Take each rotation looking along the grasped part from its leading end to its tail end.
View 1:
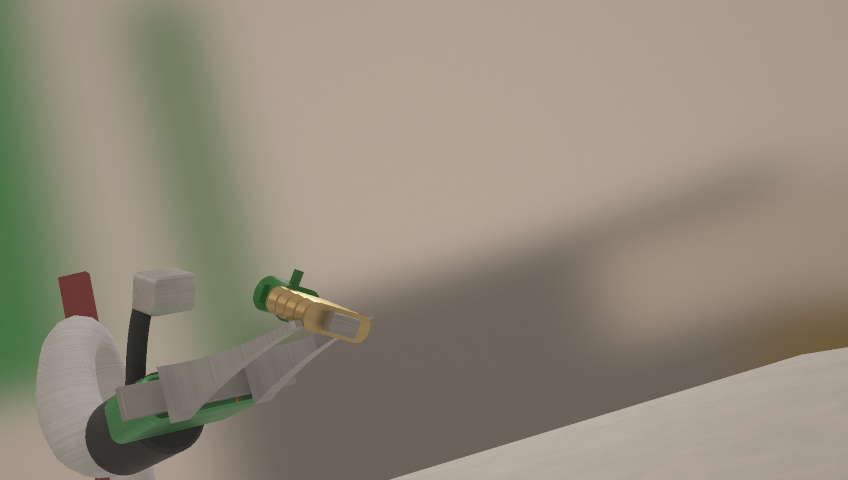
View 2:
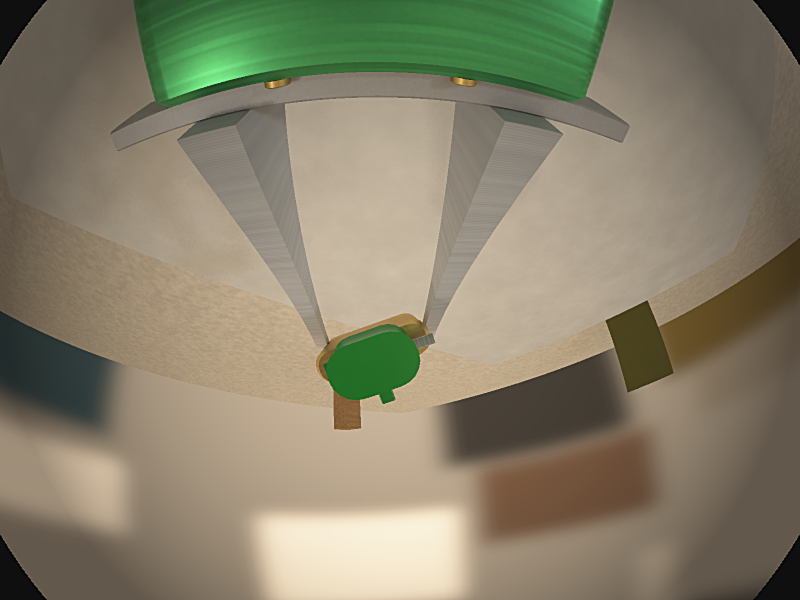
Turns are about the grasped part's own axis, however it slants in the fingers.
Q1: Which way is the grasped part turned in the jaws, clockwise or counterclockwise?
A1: Clockwise
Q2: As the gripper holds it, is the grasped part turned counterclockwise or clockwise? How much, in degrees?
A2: Clockwise, 17°
